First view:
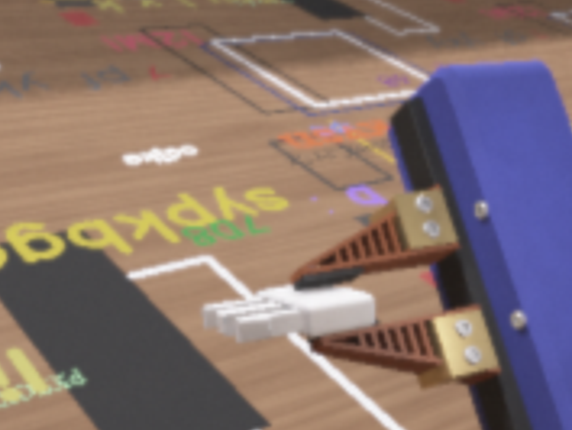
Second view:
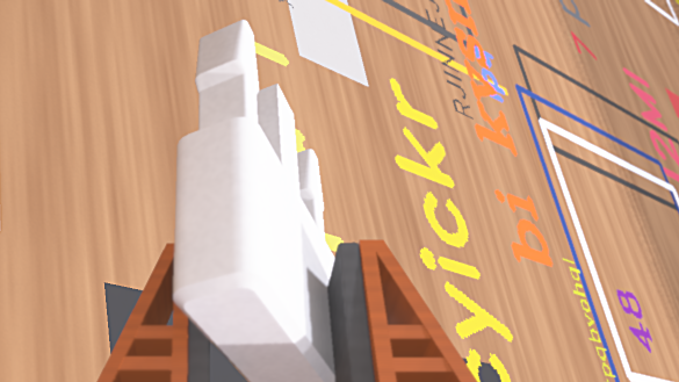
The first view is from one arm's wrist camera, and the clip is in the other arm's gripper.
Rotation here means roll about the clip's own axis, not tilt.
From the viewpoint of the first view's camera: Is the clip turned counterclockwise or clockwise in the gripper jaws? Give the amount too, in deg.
clockwise, 25°
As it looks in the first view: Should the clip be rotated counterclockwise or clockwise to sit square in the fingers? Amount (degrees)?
counterclockwise, 25°
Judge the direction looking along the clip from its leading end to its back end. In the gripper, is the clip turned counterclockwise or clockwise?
clockwise
